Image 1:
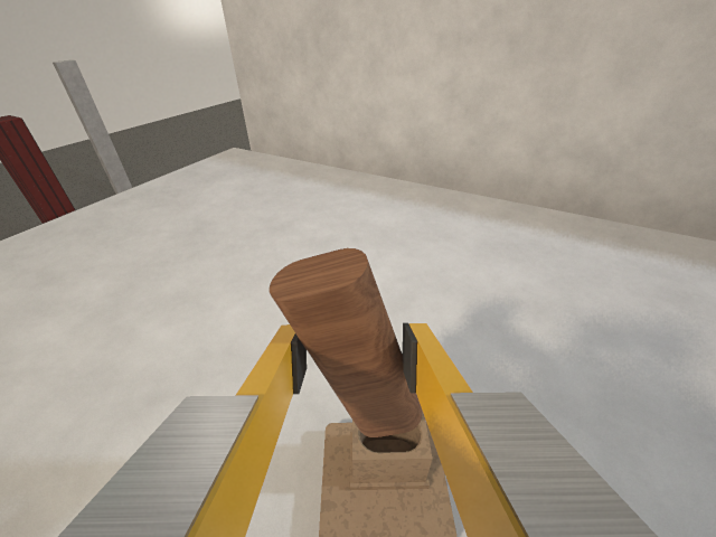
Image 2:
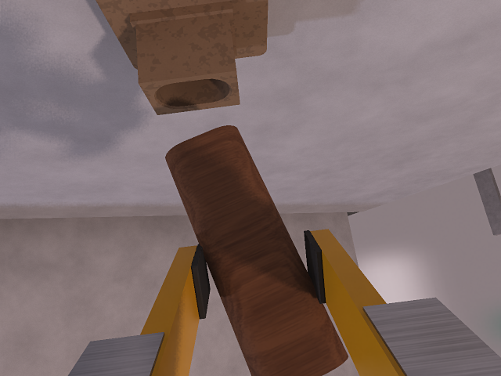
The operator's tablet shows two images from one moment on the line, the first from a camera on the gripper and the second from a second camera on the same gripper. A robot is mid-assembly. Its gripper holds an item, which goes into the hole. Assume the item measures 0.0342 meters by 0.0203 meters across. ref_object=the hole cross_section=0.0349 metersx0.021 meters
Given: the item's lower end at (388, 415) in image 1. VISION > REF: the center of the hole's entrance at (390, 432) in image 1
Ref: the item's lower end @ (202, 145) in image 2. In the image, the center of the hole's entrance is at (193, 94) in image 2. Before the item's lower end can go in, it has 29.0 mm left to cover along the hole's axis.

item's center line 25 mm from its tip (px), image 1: (375, 389)
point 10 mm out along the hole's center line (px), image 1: (391, 423)
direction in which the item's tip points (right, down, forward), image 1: [0.29, 0.72, 0.62]
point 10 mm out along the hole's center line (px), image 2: (195, 113)
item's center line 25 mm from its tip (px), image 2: (224, 195)
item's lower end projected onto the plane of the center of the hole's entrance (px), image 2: (197, 87)
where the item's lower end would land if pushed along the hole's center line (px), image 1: (386, 442)
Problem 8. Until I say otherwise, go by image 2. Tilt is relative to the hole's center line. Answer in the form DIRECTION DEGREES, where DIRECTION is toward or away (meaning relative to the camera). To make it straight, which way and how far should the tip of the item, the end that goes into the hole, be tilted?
toward 4
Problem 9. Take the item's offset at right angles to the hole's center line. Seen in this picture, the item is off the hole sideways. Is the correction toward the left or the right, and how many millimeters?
Toward the left, 2 mm
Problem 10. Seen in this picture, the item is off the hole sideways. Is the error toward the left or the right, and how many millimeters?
Toward the right, 2 mm
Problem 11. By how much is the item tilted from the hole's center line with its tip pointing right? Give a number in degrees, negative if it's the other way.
-16
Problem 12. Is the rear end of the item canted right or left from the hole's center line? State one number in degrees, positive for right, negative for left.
16
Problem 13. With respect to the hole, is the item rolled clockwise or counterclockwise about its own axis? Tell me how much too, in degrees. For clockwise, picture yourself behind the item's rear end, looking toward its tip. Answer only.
0°
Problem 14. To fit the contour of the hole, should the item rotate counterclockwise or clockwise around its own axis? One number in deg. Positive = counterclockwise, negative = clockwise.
0
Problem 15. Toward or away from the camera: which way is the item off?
Toward the camera
